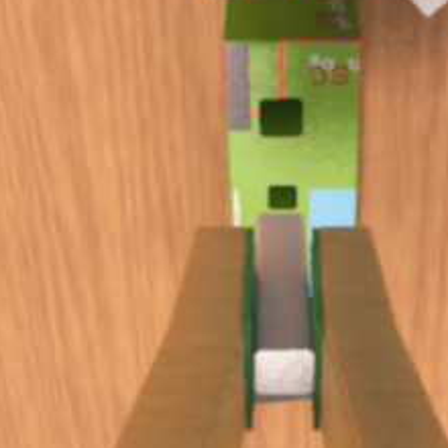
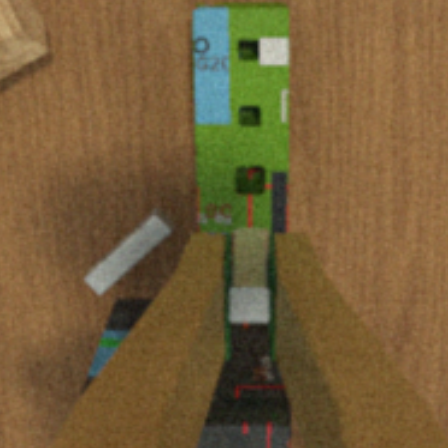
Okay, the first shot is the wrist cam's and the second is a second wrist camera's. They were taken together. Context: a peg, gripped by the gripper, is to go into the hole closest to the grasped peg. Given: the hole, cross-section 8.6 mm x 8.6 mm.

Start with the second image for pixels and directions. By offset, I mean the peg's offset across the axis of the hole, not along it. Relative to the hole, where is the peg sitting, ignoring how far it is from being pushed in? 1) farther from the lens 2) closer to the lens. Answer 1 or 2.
1
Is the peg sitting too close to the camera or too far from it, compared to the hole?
Too far
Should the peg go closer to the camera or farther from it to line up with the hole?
Closer
